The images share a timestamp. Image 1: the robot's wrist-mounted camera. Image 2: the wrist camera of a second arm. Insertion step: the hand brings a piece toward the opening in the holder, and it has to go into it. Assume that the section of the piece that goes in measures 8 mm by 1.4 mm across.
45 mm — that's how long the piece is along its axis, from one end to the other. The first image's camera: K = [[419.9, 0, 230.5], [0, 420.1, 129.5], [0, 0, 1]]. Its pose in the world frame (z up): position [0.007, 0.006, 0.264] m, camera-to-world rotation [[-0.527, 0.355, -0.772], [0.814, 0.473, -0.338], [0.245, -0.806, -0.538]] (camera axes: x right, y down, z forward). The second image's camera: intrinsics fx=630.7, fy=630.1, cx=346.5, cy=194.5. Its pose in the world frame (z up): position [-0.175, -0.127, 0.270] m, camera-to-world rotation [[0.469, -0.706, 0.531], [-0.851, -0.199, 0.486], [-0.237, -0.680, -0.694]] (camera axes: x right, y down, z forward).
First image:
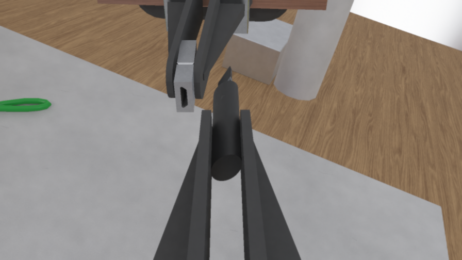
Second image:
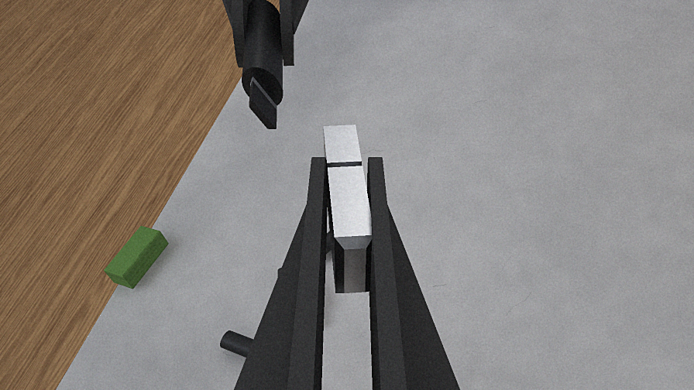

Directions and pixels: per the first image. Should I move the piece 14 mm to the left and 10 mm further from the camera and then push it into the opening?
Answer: Not yet. Twist the piece 31° anticlockwise, as seen from its rear end. Then make that move, and guide it straight in.
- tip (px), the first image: [225, 75]
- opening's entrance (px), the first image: [184, 97]
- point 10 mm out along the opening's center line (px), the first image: [181, 114]
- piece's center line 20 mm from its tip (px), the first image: [225, 109]
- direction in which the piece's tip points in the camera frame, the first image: [-0.01, -0.63, 0.78]
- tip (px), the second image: [261, 116]
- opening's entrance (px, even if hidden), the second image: [339, 152]
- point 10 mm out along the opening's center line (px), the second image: [336, 125]
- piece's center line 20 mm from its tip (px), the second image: [263, 66]
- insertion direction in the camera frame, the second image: [0.08, 0.63, -0.77]
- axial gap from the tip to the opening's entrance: 0 mm
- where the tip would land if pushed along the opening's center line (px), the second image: [261, 117]
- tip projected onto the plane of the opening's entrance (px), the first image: [225, 75]
